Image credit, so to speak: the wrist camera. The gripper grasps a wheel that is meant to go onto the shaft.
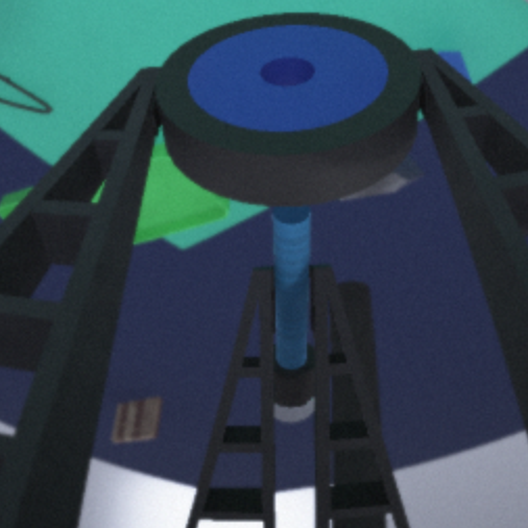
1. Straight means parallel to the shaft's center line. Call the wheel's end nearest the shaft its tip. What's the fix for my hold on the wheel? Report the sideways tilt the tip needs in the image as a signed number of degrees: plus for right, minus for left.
-2°
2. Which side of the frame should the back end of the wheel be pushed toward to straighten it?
Right
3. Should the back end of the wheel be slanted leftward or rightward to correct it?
It should be slanted rightward.
